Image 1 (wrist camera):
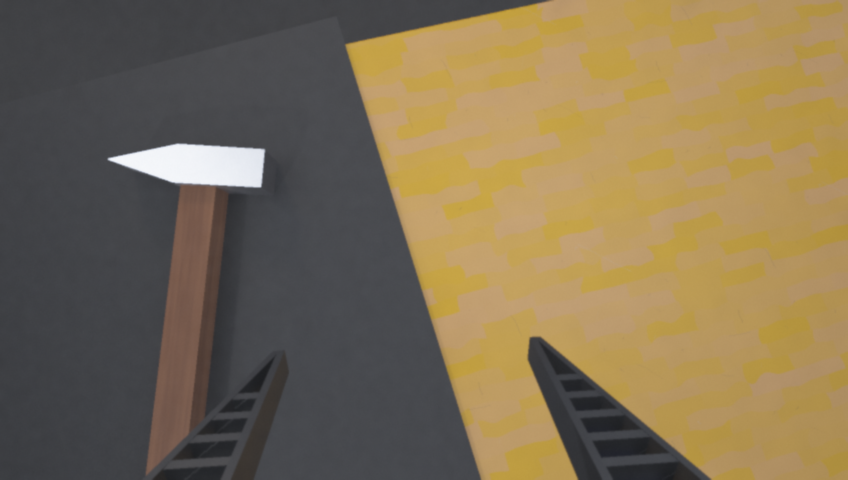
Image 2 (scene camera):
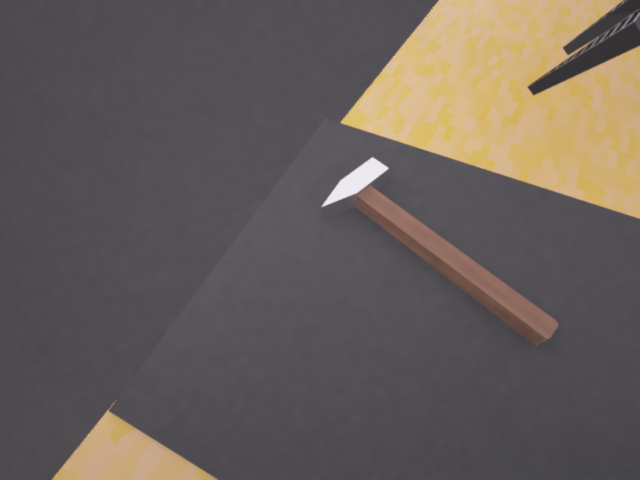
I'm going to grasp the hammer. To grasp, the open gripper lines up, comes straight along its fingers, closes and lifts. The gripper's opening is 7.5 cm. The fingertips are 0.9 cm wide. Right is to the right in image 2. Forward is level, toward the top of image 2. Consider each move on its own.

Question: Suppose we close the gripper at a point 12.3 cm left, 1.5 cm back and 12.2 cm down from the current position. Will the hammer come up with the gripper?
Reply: No

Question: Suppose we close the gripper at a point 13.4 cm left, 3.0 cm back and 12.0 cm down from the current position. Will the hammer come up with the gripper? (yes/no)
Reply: yes

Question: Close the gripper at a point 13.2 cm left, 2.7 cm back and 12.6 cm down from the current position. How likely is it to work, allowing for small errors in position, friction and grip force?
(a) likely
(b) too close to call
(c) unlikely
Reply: a

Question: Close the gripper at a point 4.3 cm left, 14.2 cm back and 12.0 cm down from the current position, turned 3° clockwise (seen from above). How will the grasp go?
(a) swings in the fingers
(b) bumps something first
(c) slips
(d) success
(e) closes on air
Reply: a

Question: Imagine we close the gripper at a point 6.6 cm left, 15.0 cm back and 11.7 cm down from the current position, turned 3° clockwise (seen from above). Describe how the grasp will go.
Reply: It swings in the fingers, since they grip too far from its center of mass.

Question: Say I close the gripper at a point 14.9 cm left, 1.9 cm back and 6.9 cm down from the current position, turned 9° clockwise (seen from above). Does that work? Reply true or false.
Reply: false

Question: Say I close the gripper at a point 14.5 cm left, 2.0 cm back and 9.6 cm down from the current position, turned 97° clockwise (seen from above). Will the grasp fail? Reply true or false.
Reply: true

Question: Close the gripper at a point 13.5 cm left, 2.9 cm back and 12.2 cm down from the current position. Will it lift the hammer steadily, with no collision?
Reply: Yes

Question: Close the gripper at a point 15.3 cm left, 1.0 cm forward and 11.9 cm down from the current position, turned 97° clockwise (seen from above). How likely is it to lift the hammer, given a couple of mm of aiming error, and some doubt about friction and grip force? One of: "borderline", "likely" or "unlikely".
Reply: borderline

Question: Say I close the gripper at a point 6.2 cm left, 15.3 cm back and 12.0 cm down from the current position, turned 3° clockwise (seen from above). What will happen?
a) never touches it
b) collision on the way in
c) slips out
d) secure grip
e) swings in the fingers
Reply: e

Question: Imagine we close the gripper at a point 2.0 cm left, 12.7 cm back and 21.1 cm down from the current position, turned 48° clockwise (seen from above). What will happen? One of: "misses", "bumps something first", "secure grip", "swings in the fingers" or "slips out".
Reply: bumps something first
